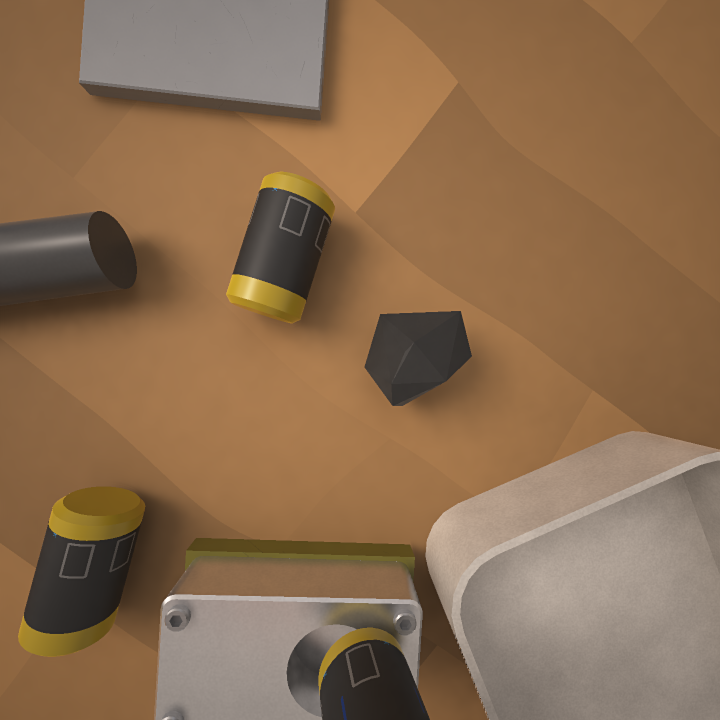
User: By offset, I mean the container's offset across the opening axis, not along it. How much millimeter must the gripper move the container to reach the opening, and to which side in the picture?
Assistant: 7.7 mm to the left
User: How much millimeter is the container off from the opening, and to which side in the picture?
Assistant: 7.7 mm to the right
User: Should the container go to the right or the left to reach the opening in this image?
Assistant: The left
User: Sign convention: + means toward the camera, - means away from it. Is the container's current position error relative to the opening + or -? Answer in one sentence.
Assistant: The error is +.
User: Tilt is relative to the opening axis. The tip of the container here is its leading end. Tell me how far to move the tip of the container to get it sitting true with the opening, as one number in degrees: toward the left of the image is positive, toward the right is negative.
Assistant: -9°
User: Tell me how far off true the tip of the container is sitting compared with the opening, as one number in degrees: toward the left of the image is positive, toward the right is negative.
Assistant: 9°
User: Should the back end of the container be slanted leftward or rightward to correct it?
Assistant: It should be slanted leftward.
